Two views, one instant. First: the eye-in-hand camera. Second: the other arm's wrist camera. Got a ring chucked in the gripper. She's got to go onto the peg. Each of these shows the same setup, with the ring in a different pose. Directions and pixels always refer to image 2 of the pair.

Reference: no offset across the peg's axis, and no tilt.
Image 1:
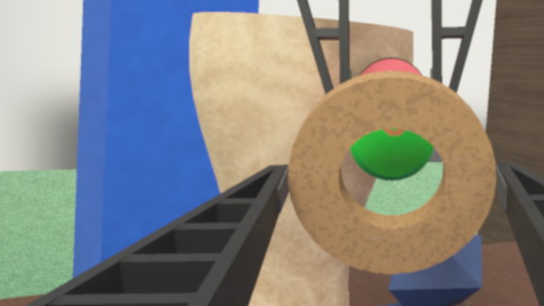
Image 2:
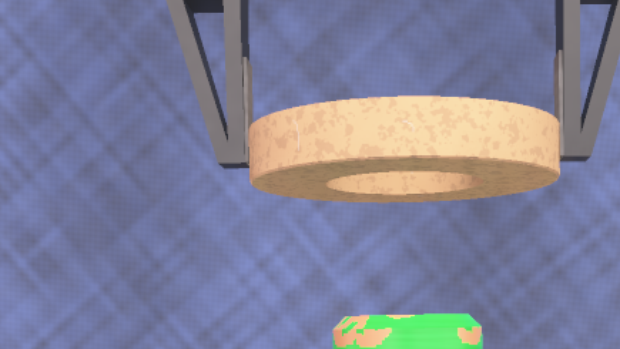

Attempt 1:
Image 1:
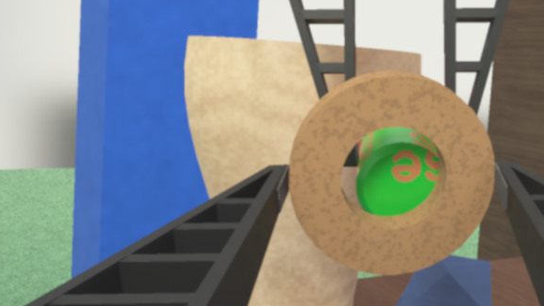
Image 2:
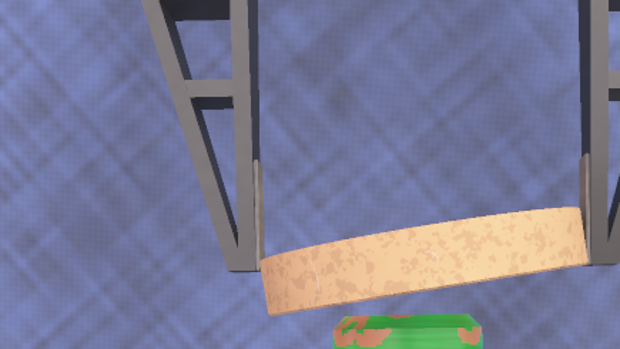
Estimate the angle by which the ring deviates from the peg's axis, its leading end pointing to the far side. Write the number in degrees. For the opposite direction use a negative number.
2

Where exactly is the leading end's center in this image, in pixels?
x=427, y=290

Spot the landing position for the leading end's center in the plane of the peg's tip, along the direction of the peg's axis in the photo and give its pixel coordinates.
x=427, y=314

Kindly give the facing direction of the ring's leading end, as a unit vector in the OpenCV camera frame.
[0.16, 0.99, 0.06]

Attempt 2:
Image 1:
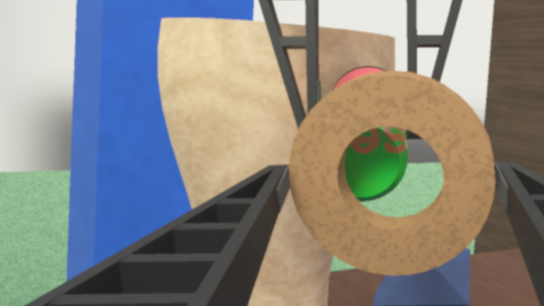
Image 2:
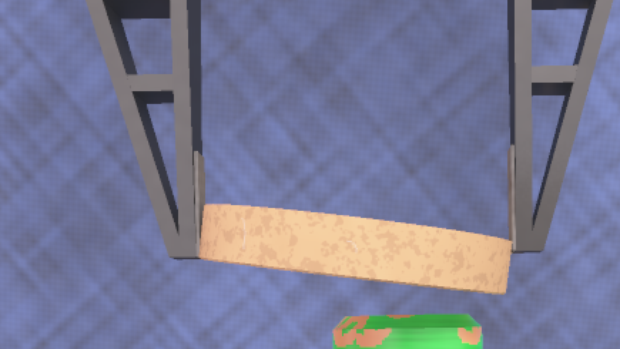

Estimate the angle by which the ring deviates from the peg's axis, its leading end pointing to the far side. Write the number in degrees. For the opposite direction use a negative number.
3

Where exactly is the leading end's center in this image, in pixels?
x=353, y=276

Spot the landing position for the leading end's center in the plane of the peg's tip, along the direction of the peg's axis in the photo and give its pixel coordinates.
x=354, y=316

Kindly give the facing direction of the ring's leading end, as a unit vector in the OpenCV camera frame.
[-0.12, 0.99, 0.08]
